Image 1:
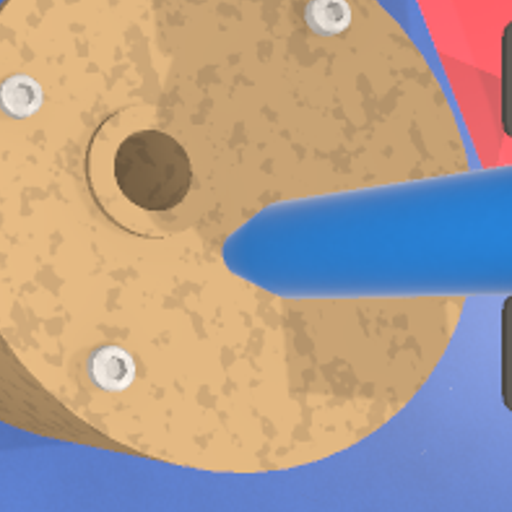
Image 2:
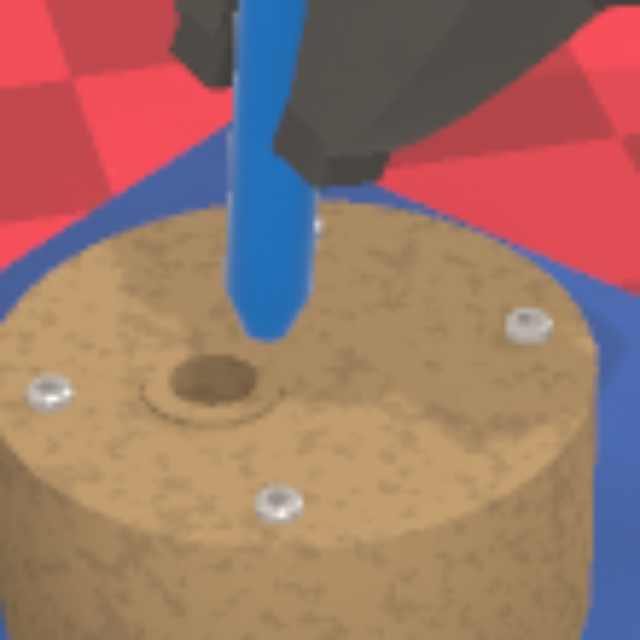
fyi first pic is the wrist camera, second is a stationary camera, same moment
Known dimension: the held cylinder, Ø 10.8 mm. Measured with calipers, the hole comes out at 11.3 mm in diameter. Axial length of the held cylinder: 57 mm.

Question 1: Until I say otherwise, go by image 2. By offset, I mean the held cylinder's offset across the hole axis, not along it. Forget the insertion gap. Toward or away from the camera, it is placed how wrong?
Too much toward the camera
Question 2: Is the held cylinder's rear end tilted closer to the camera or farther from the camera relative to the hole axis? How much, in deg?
farther, 0.4°
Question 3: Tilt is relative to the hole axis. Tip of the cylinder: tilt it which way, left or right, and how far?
3.7° to the right
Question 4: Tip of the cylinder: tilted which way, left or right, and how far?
3.7° to the left
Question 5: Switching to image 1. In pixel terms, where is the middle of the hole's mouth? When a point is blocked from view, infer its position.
[152, 170]
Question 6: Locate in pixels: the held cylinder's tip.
[243, 254]
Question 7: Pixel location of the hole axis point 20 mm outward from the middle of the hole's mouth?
[267, 134]
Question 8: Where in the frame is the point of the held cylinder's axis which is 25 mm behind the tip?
[473, 233]
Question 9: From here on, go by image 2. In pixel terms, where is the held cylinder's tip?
[266, 329]
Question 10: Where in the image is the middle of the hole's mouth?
[213, 380]
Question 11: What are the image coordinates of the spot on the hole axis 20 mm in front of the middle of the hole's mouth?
[208, 247]
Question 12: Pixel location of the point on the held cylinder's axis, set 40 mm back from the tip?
[281, 45]
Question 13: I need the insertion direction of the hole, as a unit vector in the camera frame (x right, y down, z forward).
[0.08, 0.79, 0.61]
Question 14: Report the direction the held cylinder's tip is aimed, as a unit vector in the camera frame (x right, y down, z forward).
[0.01, 0.79, 0.61]
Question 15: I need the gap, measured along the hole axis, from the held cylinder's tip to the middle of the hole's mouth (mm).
15 mm
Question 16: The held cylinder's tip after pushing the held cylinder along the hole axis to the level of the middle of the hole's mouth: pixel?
[268, 429]
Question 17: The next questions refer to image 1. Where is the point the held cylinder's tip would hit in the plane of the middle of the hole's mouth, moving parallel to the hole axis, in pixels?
[158, 265]
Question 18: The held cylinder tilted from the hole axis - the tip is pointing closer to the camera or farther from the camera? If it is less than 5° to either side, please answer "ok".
ok
